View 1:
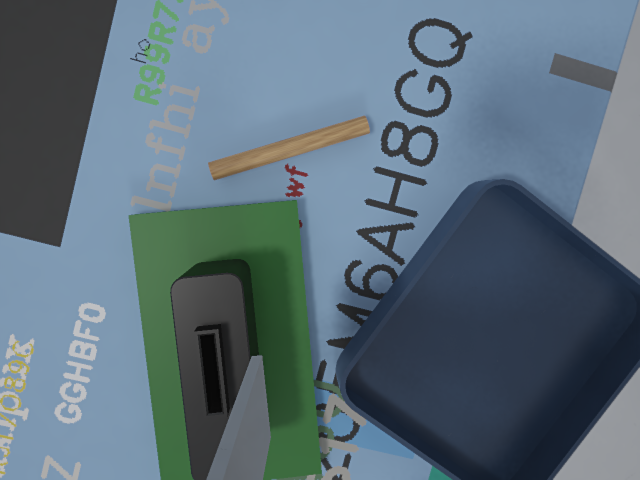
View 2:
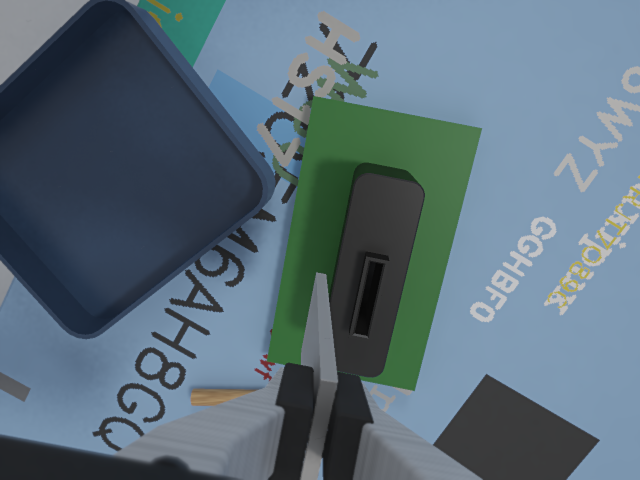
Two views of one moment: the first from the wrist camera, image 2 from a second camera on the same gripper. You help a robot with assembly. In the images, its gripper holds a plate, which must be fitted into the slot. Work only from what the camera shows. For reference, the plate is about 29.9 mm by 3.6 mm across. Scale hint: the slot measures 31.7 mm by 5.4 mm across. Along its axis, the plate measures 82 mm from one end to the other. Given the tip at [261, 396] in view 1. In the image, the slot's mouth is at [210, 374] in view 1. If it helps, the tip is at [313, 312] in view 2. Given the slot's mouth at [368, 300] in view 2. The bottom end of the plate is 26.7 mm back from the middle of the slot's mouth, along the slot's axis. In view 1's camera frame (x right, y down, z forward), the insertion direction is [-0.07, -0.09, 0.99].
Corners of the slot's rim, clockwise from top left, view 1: [199, 336], [213, 334], [222, 412], [208, 414]
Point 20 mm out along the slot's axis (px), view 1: [203, 394]
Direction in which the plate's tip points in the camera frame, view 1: [0.01, -0.14, 0.99]
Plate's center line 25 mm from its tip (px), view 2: [314, 339]
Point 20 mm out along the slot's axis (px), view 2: [370, 318]
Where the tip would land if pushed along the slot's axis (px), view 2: [318, 288]
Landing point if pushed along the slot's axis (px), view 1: [264, 370]

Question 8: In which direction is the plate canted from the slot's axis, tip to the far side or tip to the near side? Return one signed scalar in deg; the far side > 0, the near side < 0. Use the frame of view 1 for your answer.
-4

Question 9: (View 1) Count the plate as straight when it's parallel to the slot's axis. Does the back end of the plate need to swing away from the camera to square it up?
No

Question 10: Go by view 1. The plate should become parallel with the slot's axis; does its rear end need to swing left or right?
Right

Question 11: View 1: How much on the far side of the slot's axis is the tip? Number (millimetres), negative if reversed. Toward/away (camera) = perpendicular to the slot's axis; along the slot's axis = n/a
-7

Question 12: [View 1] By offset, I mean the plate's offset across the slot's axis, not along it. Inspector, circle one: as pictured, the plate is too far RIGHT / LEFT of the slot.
Right
